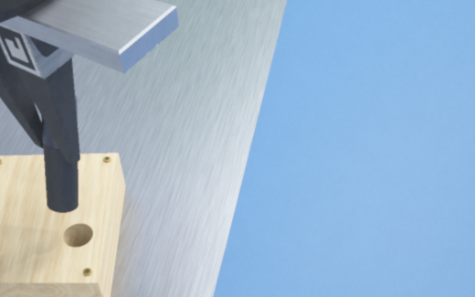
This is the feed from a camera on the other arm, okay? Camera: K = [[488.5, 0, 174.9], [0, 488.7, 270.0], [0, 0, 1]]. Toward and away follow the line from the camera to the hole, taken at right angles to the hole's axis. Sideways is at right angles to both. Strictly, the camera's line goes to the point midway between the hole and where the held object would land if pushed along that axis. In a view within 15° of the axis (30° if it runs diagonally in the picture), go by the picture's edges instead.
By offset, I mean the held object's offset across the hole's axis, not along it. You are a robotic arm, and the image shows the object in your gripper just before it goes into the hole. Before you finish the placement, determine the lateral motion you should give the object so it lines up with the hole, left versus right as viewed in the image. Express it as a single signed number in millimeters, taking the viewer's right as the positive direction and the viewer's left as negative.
+1.5 mm
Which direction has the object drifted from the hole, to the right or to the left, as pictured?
It has drifted to the left.
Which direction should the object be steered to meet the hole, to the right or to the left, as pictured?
It should be steered to the right.
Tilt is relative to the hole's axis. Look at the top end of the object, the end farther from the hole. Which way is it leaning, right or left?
Right
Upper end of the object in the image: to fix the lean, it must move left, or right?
left
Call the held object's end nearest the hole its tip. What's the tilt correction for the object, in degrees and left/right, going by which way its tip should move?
16° right
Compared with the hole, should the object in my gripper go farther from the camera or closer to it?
It should go closer to the camera.
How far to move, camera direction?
1.9 mm toward the camera.
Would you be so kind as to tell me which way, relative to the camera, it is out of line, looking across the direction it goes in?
Away from the camera
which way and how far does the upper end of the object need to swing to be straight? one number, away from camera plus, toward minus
-11°
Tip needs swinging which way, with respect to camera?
Away from the camera.
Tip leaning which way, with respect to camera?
Toward the camera.
